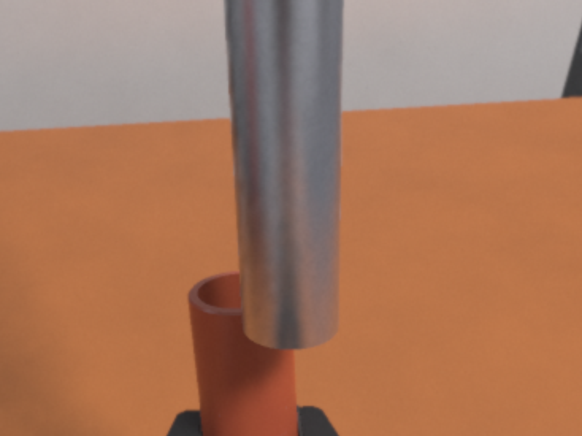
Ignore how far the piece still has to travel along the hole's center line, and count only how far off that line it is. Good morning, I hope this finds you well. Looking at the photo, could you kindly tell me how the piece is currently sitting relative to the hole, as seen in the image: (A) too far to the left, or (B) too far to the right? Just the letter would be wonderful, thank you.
B
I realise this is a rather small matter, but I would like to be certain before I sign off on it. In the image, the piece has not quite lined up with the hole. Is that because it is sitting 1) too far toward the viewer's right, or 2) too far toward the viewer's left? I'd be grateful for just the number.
1
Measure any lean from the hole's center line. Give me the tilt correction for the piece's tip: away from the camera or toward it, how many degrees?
Toward the camera, 2°
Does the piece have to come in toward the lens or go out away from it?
out
